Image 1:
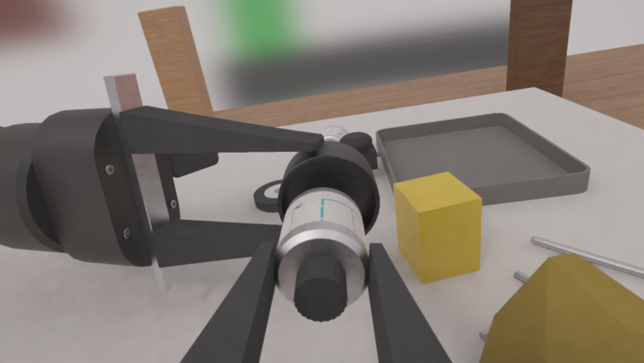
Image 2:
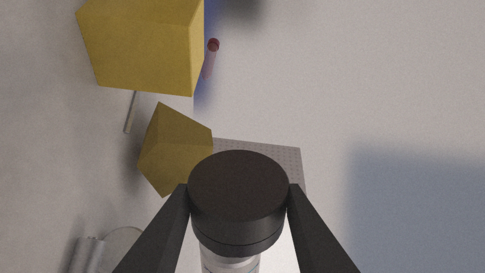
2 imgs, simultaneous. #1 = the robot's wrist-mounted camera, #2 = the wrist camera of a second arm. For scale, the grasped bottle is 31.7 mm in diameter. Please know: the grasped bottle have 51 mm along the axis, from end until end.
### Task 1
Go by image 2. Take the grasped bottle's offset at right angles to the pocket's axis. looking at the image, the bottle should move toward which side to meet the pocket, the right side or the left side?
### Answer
the right side
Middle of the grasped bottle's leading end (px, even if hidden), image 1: [323, 221]
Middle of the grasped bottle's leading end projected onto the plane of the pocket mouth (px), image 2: [230, 220]
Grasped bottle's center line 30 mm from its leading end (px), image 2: [230, 266]
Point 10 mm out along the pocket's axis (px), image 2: [237, 229]
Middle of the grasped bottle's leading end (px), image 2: [230, 232]
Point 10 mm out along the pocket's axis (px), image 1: [328, 215]
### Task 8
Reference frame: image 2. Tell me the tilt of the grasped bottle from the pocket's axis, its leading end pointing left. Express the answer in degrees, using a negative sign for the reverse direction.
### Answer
-0.1
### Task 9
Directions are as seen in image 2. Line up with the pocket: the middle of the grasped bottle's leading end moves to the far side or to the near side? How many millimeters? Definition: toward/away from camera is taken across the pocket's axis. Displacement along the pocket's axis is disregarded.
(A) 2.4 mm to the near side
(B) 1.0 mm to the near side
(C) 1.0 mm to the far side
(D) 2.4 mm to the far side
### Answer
D
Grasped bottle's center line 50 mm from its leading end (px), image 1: [320, 297]
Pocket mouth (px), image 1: [328, 205]
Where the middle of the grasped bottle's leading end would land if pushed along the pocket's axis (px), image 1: [323, 212]
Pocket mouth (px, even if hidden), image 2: [237, 216]
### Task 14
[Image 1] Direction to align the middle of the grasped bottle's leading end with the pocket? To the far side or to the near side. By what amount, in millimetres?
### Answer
Near side, 3.5 mm
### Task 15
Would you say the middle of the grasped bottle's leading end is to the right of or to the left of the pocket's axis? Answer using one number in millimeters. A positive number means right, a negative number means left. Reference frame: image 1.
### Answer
-2.1
